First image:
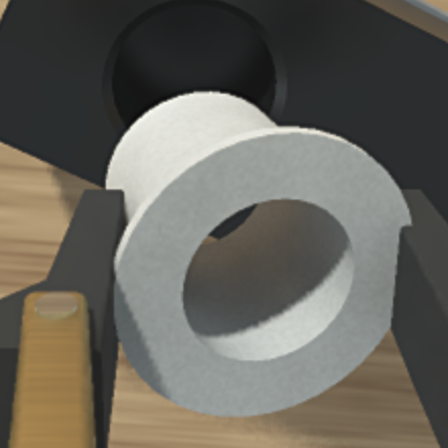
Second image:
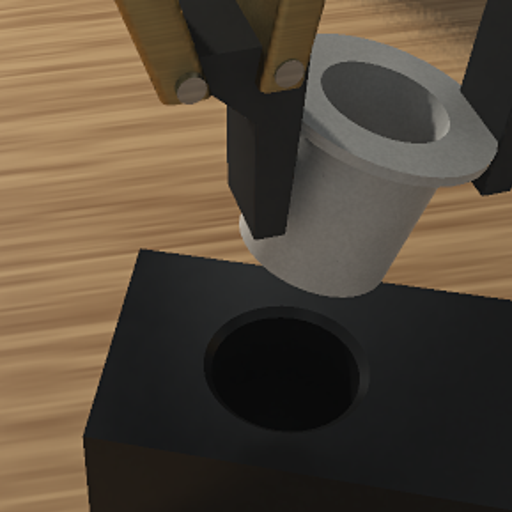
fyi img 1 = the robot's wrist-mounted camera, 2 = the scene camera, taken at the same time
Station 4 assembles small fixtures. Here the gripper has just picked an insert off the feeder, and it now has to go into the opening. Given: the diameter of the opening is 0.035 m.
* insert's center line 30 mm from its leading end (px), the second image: (378, 114)
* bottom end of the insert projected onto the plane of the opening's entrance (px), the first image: (193, 98)
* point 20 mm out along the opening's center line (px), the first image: (196, 121)
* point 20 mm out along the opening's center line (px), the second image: (296, 308)
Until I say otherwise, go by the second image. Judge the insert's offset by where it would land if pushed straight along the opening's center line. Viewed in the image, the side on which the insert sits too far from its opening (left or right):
Right
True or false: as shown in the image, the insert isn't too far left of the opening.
True
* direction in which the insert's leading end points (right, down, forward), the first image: [-0.27, -0.32, 0.91]
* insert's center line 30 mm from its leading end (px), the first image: (263, 272)
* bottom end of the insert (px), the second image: (313, 242)
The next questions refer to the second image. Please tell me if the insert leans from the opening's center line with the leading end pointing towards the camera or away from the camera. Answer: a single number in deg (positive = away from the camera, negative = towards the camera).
-7
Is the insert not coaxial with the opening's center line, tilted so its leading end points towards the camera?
yes
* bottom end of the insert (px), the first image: (198, 181)
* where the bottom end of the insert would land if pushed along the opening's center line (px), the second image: (288, 374)
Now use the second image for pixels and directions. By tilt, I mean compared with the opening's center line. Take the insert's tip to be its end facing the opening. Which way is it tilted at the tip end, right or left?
left
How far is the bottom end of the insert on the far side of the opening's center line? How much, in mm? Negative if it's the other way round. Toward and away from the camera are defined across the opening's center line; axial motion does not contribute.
-2.1
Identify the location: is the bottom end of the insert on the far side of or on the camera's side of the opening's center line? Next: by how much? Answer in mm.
camera's side, 2.1 mm
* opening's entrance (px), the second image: (286, 366)
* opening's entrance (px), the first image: (194, 88)
